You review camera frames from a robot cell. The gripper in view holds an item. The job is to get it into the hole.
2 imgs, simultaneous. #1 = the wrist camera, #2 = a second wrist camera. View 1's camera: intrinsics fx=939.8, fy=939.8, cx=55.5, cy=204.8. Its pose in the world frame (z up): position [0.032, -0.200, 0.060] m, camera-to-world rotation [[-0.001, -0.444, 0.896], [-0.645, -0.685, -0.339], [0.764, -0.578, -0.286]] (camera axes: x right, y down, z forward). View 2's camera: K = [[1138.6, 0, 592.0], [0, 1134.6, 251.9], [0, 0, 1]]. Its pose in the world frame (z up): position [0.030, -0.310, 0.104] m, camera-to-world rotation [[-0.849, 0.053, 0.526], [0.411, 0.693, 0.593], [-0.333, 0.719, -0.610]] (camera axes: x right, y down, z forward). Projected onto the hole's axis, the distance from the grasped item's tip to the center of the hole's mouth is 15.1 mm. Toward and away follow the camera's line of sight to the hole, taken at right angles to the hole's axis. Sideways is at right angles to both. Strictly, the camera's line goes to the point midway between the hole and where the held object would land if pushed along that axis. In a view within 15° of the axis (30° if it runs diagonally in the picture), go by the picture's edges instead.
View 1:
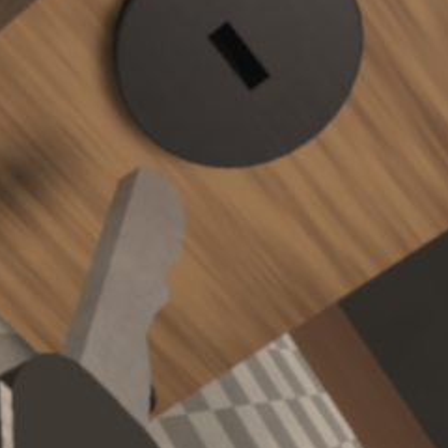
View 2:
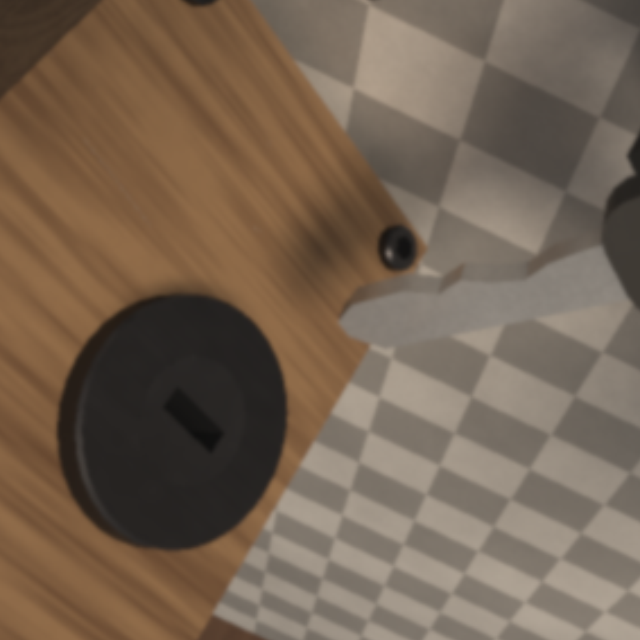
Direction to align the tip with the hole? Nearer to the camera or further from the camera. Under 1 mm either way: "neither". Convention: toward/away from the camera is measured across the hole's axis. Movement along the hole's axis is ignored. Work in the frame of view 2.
Nearer

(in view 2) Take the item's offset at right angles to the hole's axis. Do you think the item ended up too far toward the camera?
No

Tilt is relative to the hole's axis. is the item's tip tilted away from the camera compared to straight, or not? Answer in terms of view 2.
no

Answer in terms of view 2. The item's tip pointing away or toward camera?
toward

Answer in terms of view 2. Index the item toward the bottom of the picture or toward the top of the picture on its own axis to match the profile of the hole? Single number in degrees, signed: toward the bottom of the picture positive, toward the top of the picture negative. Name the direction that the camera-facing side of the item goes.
-1

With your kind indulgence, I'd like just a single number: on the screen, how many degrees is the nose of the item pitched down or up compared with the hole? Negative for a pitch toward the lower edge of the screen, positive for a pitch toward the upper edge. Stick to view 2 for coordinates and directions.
-10°

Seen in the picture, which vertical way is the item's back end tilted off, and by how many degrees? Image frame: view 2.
Up, 10°

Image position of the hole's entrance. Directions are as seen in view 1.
[238, 56]

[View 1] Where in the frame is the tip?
[159, 186]

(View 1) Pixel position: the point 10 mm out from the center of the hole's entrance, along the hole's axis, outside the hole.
[255, 84]

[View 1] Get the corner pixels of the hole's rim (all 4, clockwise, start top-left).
[206, 36], [227, 20], [271, 76], [250, 91]

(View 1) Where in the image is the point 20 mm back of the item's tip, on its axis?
[128, 305]

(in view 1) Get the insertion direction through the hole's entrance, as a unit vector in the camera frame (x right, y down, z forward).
[0.00, -0.44, 0.90]

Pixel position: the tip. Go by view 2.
[346, 320]

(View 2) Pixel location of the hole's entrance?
[194, 420]

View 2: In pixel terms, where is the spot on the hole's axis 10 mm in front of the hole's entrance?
[255, 422]

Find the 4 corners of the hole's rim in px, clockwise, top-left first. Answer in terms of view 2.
[177, 386], [224, 432], [210, 454], [162, 407]

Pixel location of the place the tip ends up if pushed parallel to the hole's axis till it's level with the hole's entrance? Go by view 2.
[254, 323]

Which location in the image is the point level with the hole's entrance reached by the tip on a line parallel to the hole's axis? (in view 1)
[146, 133]

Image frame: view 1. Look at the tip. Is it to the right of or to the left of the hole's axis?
Left
